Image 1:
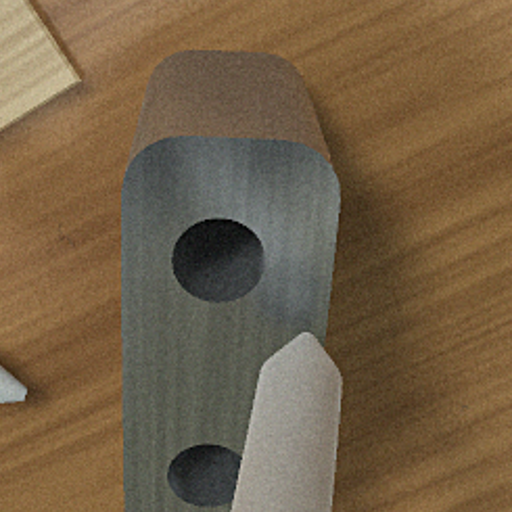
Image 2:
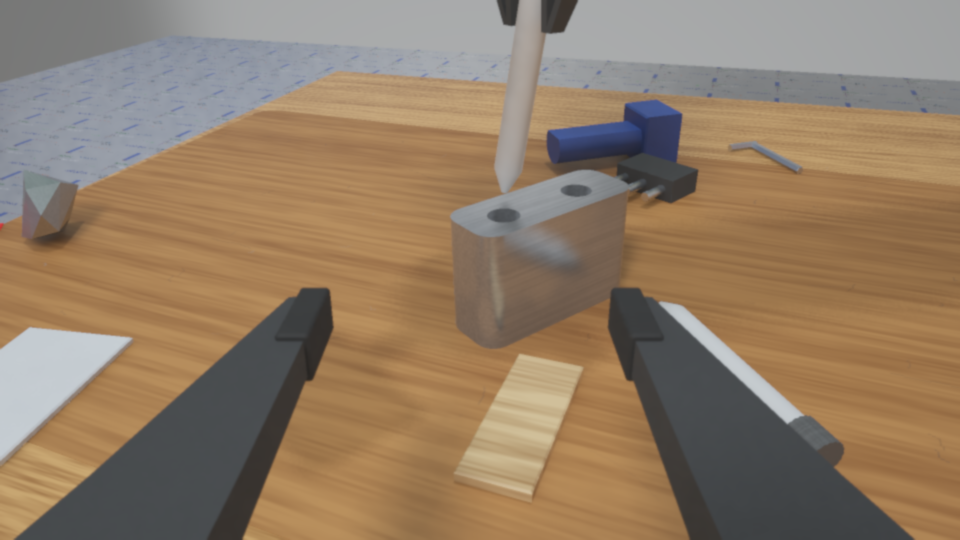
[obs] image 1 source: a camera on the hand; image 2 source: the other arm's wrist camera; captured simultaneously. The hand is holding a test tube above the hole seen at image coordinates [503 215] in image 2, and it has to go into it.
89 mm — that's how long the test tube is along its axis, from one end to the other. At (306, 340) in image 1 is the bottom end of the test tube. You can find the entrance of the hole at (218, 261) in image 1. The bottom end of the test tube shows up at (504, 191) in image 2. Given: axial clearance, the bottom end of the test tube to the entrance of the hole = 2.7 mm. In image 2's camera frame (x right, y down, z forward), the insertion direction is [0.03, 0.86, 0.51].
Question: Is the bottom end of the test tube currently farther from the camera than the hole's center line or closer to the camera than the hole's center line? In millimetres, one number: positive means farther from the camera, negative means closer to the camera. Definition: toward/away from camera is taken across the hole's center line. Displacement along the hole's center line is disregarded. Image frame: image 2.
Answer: 16
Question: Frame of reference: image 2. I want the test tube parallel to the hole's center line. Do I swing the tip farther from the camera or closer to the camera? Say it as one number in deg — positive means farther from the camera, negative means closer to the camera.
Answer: -5
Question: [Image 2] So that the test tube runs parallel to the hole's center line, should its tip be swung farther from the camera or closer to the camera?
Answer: closer
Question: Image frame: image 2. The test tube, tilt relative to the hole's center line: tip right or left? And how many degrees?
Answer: 9 deg left
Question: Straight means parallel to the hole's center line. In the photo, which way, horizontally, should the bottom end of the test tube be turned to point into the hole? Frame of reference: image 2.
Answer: Right
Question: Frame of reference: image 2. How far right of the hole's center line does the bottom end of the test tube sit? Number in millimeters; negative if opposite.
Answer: 0
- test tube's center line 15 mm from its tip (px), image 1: (296, 410)
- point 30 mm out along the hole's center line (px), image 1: (219, 389)
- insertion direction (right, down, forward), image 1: [0.00, -0.46, 0.89]
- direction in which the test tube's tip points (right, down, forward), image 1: [0.16, -0.51, 0.84]
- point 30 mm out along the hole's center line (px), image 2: (503, 135)
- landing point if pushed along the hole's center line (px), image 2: (504, 198)
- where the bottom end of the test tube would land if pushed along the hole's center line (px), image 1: (304, 330)
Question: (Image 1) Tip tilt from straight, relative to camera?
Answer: 3° toward the camera.
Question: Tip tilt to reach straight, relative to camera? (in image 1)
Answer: 3° away from the camera.
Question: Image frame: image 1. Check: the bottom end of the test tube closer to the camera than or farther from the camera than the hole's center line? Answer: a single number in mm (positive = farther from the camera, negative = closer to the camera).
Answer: 12
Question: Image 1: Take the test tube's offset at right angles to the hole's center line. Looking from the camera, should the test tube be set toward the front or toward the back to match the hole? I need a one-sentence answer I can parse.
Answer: It should be set toward the front.
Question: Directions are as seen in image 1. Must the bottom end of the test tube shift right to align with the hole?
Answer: no
